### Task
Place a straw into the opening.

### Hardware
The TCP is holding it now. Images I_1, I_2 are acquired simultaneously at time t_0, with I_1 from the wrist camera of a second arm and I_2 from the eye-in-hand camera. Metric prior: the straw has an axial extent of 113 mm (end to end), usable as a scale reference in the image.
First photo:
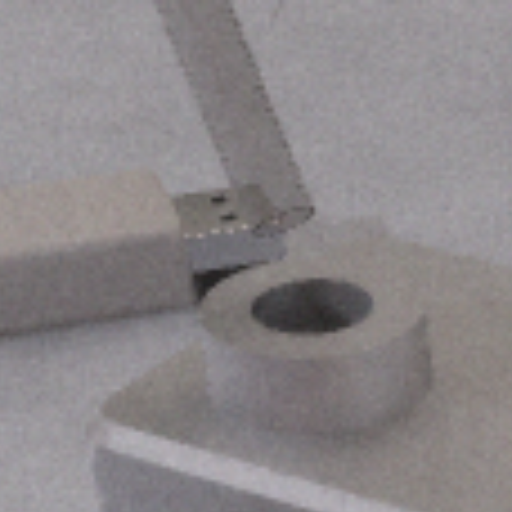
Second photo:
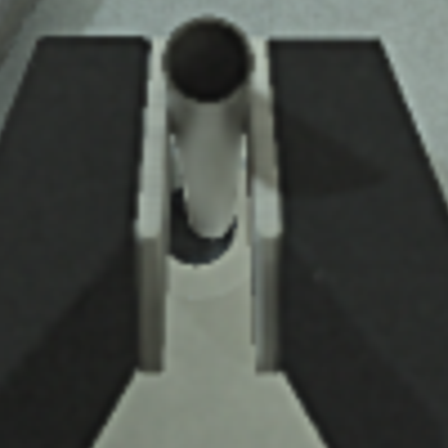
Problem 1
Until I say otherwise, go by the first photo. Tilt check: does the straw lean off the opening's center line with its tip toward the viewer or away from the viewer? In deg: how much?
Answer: 9 degrees toward
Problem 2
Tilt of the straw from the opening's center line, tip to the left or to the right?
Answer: right
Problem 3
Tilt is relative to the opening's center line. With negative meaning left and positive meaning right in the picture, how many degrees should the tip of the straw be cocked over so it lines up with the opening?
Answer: -16°
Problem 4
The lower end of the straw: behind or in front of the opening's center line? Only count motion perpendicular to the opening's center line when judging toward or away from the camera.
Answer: behind
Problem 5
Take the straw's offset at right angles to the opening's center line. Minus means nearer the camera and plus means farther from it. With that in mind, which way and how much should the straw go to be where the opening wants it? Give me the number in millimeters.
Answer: -3.1 mm
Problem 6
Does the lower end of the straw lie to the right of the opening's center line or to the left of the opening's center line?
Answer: left
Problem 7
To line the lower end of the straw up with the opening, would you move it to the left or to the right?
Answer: right
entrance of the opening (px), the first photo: x=312, y=306
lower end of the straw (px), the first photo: x=283, y=221
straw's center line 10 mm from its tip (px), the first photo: x=235, y=107
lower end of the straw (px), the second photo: x=210, y=214
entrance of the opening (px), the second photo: x=196, y=225
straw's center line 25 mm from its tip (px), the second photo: x=210, y=196
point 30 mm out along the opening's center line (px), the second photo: x=193, y=289
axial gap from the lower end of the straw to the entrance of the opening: 6.4 mm
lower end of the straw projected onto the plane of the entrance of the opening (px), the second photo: x=210, y=203
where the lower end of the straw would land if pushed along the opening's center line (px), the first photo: x=292, y=292
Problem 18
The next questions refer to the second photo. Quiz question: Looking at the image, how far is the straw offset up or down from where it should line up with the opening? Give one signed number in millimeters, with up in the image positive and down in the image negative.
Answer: +2.9 mm
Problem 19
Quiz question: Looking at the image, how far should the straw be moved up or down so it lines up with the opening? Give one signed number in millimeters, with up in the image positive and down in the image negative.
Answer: -2.9 mm
